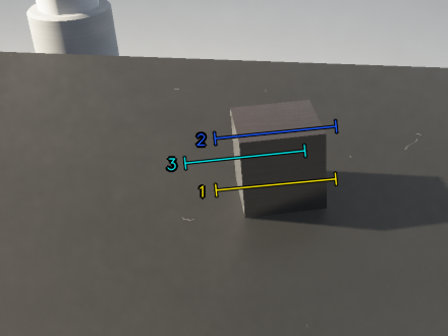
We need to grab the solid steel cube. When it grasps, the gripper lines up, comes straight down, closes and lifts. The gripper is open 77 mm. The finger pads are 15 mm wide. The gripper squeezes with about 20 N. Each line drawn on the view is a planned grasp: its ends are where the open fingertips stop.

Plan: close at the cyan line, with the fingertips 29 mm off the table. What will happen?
A finger hits the solid steel cube on the way in.
